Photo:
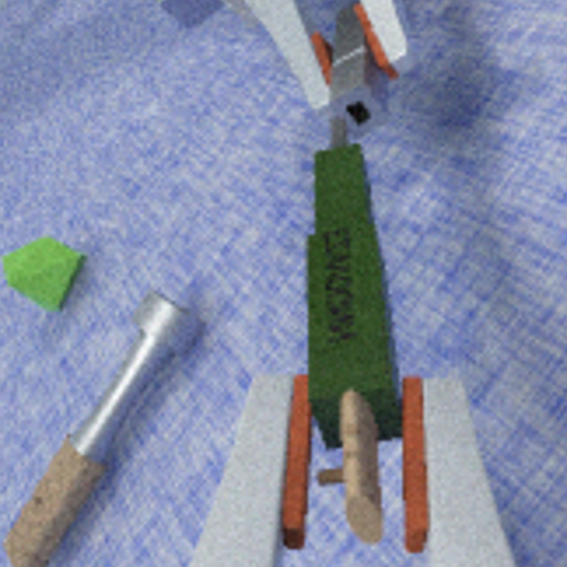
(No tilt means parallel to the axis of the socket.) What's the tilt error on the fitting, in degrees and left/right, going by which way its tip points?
4° left

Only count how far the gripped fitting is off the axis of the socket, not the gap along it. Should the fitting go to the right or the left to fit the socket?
It should go to the right.

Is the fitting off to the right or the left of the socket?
It's off to the left.

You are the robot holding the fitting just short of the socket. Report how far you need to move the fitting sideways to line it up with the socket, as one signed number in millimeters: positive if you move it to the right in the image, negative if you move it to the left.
+3.5 mm
